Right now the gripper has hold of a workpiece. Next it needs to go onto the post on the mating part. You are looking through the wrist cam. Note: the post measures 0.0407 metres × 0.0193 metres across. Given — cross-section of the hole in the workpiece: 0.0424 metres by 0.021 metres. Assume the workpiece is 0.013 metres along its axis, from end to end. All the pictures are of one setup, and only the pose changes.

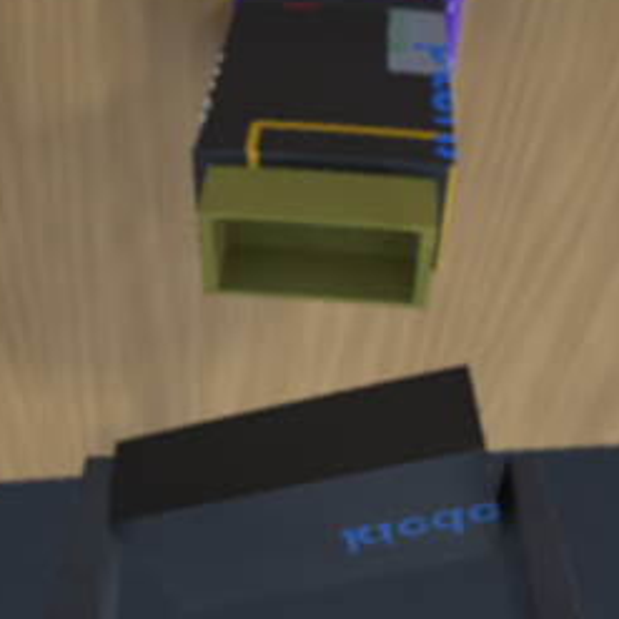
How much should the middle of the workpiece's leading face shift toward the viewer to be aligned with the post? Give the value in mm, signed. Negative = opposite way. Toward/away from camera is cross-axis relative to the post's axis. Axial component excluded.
-12.8
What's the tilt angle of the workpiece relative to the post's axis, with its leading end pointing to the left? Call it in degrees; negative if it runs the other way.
7.4
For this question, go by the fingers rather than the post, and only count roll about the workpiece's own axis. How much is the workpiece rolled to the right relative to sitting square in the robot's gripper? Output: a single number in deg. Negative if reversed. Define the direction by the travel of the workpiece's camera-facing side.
-17.1

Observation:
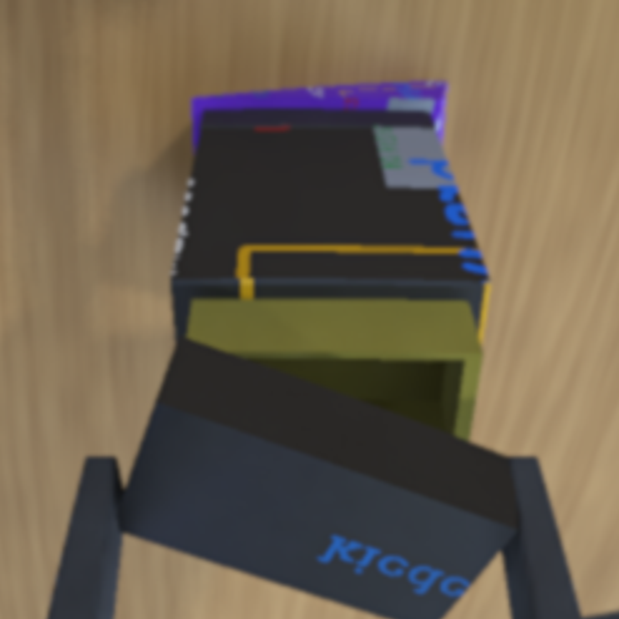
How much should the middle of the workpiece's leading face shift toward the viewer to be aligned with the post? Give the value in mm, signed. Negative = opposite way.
-1.7
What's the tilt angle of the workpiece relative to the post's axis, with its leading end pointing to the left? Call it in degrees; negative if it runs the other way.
-7.3
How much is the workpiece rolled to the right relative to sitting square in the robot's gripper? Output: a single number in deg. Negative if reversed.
19.9

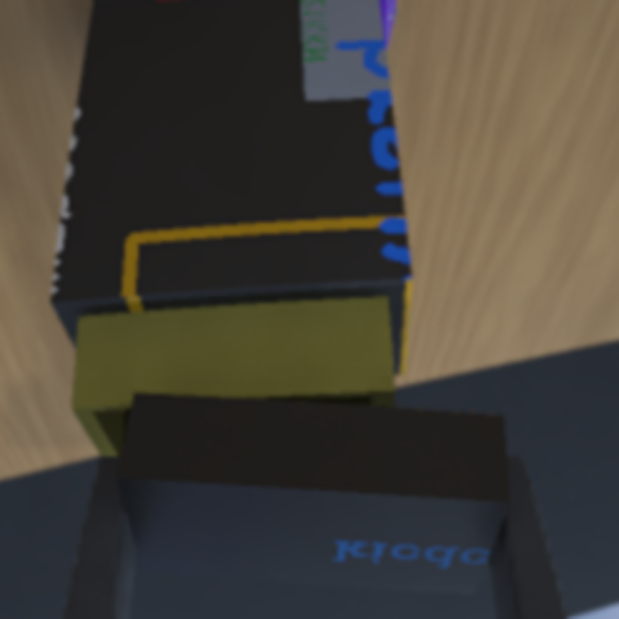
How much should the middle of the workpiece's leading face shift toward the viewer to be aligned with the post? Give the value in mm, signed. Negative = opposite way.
-1.4
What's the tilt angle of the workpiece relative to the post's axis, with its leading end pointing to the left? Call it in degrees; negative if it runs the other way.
-5.4
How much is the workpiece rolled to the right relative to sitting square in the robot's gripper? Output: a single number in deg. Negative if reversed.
-0.1

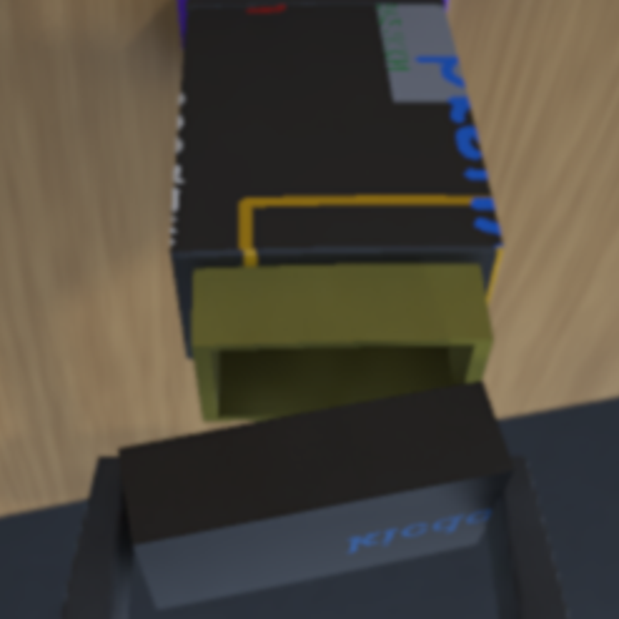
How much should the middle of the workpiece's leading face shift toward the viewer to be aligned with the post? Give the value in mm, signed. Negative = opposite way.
-5.4
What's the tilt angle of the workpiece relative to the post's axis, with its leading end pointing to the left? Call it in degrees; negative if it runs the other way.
10.5
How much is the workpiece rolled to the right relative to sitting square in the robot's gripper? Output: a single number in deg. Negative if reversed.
0.5

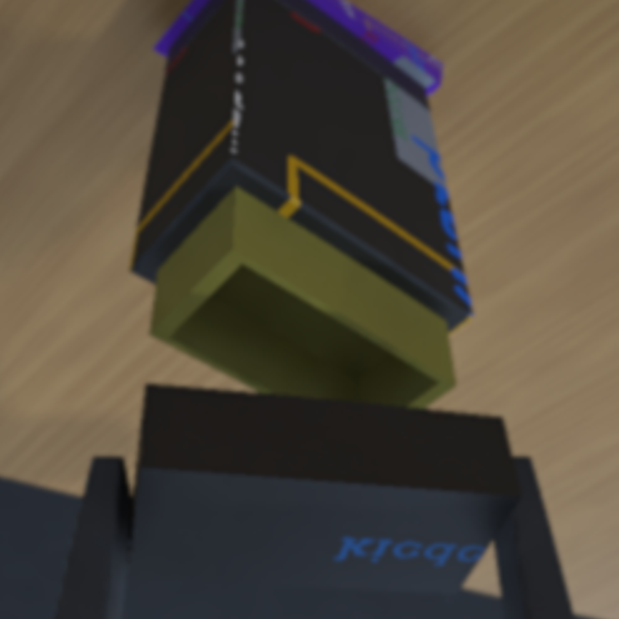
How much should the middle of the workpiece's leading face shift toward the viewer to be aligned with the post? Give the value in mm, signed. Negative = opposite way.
0.2
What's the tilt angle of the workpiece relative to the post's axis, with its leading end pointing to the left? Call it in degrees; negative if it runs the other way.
2.5
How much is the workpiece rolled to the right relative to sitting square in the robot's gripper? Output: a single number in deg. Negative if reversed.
10.9

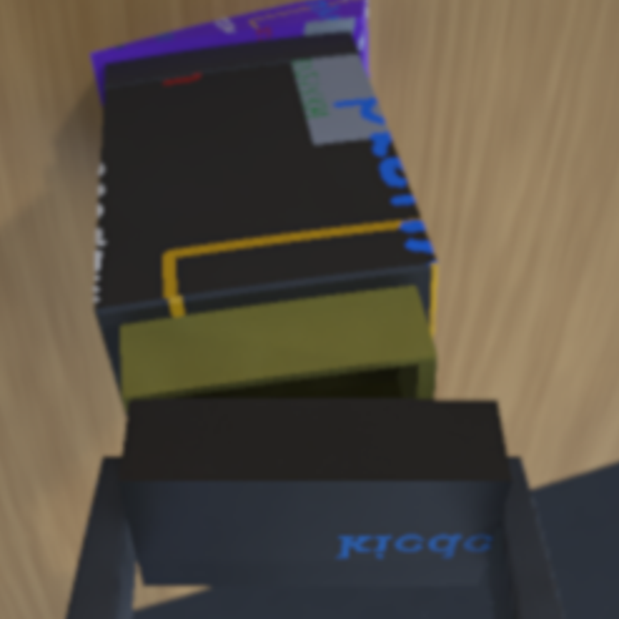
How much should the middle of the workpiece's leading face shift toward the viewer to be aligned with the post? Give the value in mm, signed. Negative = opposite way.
-0.4
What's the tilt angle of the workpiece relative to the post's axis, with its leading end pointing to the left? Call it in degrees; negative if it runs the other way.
-6.6
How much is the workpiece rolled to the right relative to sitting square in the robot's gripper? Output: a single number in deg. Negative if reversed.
0.0

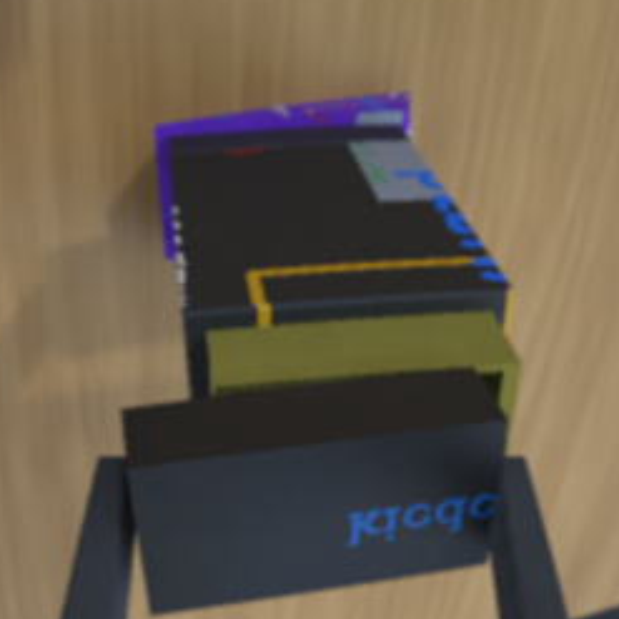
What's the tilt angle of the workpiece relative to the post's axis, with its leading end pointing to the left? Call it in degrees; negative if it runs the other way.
3.9
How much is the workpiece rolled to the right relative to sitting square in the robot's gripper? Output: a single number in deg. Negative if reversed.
-1.2
